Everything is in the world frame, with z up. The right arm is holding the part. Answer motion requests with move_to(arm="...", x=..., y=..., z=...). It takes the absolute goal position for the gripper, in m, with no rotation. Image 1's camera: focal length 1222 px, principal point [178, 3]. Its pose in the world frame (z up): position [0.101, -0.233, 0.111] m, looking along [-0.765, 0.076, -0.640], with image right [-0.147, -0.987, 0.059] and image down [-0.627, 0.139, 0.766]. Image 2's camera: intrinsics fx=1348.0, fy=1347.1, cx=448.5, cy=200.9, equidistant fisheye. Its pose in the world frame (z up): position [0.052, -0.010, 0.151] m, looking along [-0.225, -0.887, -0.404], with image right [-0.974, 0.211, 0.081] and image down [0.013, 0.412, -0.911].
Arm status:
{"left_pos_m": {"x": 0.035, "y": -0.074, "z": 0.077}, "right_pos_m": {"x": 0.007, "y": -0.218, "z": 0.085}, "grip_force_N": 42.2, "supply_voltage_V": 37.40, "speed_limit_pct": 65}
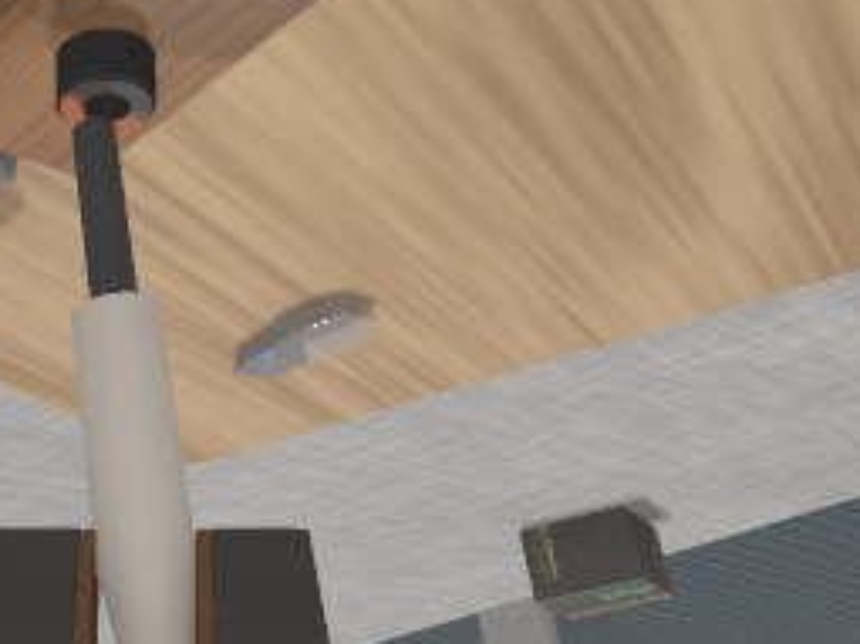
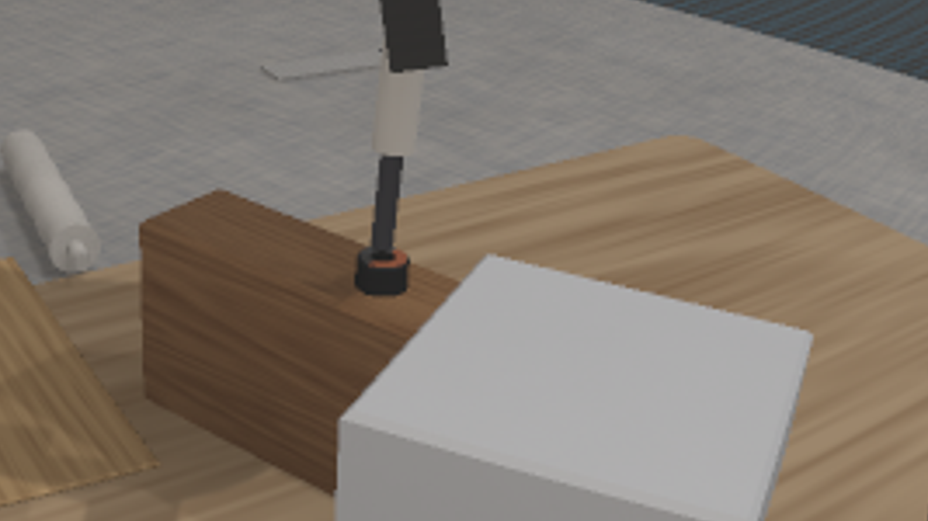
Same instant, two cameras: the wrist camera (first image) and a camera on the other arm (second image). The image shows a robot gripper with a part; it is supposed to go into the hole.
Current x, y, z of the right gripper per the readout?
{"x": 0.007, "y": -0.218, "z": 0.085}
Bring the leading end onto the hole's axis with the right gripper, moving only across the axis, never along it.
move_to(arm="right", x=0.006, y=-0.219, z=0.085)
